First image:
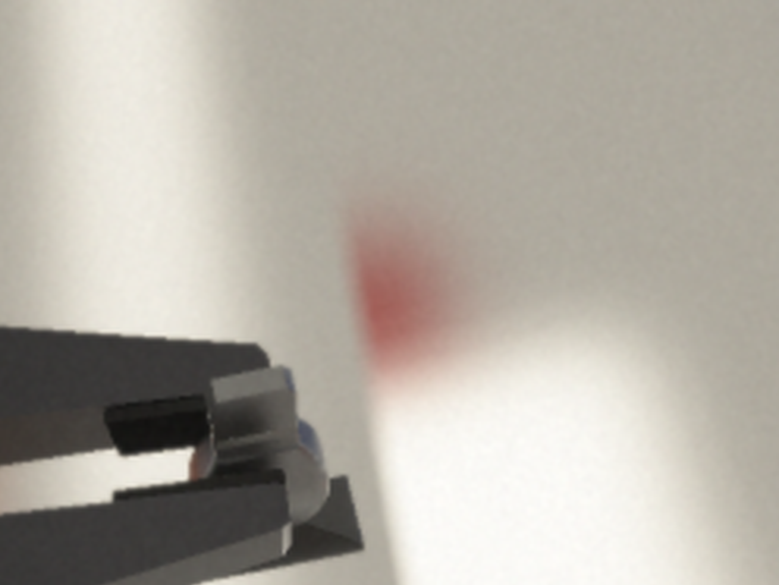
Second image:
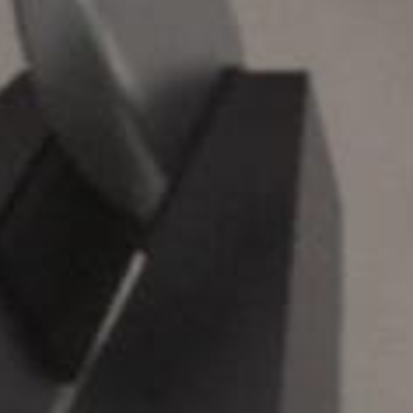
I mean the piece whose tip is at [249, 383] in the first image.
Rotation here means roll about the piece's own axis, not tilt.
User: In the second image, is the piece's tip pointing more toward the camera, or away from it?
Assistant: away
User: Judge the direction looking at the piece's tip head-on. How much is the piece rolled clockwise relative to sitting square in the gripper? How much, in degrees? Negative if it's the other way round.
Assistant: -5
